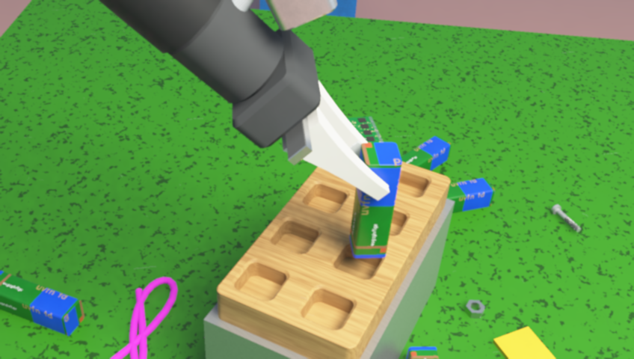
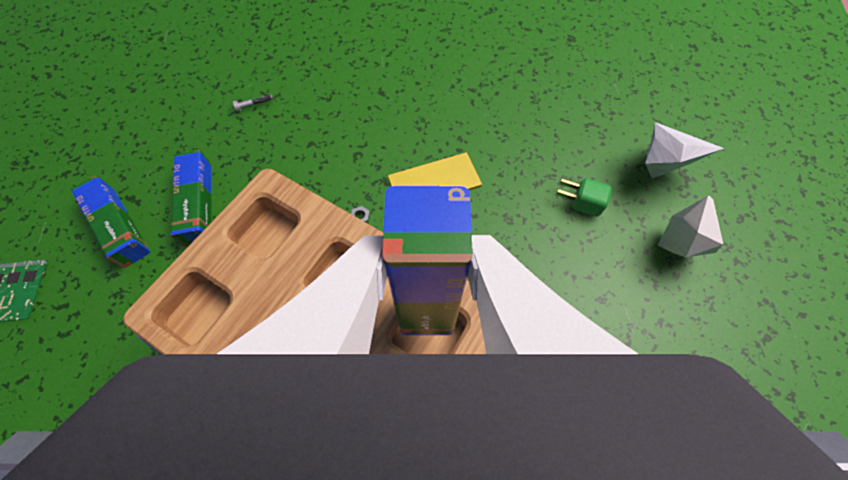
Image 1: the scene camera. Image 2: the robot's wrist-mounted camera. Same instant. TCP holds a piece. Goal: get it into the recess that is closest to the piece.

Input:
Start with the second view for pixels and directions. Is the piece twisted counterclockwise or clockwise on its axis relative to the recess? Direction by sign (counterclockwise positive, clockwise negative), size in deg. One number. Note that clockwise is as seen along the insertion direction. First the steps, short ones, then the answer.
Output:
Across its tip, its midline runs from [400, 308] to [453, 308]
Matched to the recess, that would run from [404, 295] to [449, 322]
So it's rolled about 32° counterclockwise
So: +32

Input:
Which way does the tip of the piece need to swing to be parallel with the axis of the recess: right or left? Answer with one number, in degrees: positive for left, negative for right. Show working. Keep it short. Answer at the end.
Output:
Tip at [427, 308]
50 mm back along its center line: [427, 270]
If it were straight, that would be at [426, 270]
The difference has a component of 0.4 px right
At about 2.75 px/mm, that's 0.4 / 2.75 = 0.1 mm
Its upper end leans asin(0.1 / 50) = 0° that way
So: 0

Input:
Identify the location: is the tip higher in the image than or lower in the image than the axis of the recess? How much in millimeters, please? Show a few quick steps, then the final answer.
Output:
Tip at [427, 308], recess at [428, 327]
Gap along the axis ≈ 13.0 mm
Pushed straight in, it lands at [427, 316]
Its miss has a component of 11.4 px toward the top of the picture
Scale that way ≈ 2.0 px/mm
Offset = 11.4 / 2.0 = 5.7 mm
So: higher, 5.7 mm

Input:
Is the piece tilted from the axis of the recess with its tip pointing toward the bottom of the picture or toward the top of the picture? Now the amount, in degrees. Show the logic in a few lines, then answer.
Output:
Tip at [427, 308]
50 mm back along its center line: [427, 270]
If it were straight, that would be at [426, 270]
The difference has a component of 0.6 px toward the top of the picture
At about 2.58 px/mm, that's 0.6 / 2.58 = 0.2 mm
Its upper end leans asin(0.2 / 50) = 0° that way
So: 0 deg
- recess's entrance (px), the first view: [358, 259]
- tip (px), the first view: [367, 246]
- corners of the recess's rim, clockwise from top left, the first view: [348, 240], [385, 253], [369, 279], [331, 264]
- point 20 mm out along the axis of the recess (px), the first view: [360, 240]
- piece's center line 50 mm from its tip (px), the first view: [375, 195]
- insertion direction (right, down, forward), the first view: [-0.06, 0.78, 0.63]
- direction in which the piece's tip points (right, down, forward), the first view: [-0.07, 0.78, 0.63]
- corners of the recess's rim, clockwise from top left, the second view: [418, 286], [471, 317], [439, 373], [384, 337]
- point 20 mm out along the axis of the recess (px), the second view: [428, 316]
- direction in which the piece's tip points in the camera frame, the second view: [0.00, 0.45, 0.90]
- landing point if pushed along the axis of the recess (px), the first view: [365, 258]

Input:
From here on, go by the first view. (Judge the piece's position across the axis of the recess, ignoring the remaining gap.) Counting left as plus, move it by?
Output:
5.4 mm
